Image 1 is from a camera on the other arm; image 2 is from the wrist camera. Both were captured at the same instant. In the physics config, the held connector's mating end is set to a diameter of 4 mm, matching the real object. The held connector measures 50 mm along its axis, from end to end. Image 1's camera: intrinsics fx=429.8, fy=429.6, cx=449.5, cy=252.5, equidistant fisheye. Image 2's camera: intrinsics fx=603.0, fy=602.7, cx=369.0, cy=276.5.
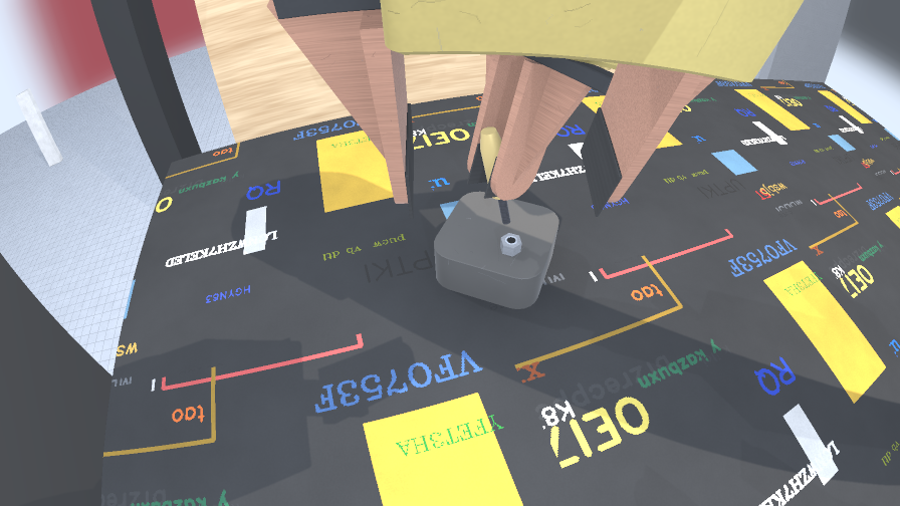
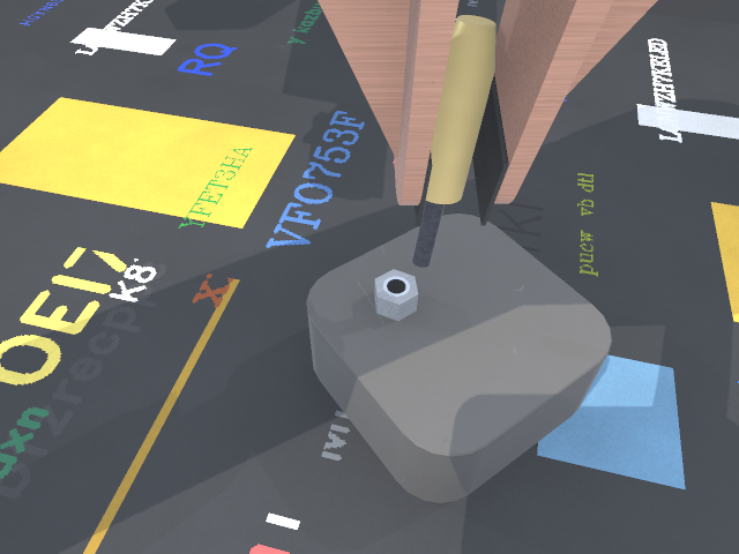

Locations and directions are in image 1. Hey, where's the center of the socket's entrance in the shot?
(511,240)
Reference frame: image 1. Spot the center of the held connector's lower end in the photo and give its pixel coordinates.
(506,222)
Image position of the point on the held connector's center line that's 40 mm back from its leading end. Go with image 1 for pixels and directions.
(492,151)
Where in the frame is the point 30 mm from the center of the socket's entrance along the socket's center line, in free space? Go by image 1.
(516,190)
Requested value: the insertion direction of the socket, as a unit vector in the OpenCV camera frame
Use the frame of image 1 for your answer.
[0.02, 0.70, 0.72]
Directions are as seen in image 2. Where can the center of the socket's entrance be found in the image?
(396,286)
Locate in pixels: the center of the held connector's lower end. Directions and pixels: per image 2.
(420,263)
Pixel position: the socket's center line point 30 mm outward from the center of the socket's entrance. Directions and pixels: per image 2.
(403,180)
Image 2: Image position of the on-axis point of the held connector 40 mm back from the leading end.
(463,80)
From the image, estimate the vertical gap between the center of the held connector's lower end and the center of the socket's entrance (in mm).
8 mm
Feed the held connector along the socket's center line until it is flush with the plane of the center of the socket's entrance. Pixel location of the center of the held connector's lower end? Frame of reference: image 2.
(418,287)
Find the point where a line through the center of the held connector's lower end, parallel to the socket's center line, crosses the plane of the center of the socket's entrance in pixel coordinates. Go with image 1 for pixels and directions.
(505,234)
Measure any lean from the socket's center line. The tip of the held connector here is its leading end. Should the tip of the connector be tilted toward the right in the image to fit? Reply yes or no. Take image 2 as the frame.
yes
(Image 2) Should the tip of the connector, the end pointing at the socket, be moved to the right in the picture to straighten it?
Yes
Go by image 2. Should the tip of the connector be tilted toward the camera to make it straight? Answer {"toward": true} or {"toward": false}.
{"toward": false}
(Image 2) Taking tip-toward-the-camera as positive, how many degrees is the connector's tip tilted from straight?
10 degrees
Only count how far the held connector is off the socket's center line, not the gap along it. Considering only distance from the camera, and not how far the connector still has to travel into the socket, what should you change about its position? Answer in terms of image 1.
Move it closer to the camera
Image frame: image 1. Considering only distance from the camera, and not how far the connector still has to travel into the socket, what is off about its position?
It is too far from the camera
